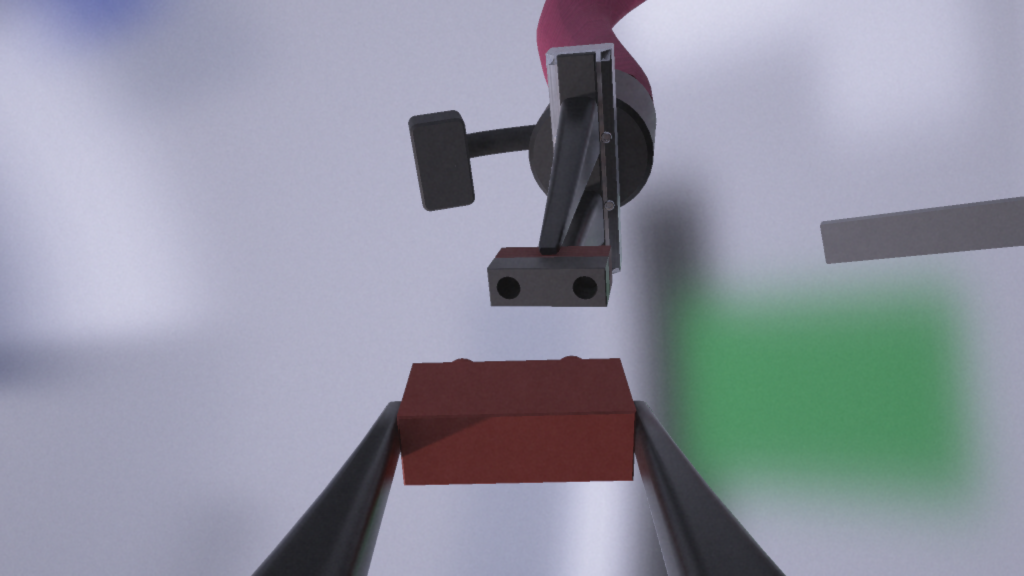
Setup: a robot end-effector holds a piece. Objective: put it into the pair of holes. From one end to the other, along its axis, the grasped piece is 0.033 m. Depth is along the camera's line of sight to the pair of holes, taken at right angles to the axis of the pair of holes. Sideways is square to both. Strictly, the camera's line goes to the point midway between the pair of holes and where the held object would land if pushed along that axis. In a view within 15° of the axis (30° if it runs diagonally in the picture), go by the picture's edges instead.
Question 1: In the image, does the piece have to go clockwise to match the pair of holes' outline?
No.
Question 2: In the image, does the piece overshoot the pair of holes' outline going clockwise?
Yes.
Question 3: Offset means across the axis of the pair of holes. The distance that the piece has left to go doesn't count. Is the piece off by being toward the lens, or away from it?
Toward the lens, 7 mm.
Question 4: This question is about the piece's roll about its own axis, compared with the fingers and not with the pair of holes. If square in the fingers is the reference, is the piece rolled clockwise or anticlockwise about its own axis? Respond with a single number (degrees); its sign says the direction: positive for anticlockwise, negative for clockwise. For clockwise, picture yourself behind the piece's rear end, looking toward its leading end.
1
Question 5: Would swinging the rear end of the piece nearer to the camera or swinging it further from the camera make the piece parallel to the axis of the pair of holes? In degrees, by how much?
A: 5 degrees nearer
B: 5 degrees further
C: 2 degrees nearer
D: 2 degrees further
B
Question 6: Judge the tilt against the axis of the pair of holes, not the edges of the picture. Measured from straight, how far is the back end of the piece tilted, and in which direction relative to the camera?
5°, toward the camera
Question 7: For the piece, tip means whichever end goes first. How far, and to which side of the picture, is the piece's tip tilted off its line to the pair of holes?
11° to the left
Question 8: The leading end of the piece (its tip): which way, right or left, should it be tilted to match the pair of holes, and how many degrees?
Right, 11°
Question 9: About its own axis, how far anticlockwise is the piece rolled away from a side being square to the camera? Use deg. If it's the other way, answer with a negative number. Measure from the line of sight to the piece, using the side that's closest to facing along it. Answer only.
1
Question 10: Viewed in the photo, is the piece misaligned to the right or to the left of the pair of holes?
Right
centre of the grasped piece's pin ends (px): (517, 370)
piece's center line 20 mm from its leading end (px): (517, 415)
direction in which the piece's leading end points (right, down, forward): [0.00, -0.36, 0.93]
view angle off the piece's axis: 28 degrees
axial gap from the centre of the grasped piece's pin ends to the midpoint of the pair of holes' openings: 68 mm
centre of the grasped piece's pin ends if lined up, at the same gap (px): (500, 390)
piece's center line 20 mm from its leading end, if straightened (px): (497, 415)
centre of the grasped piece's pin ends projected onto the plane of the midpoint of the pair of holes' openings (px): (559, 271)
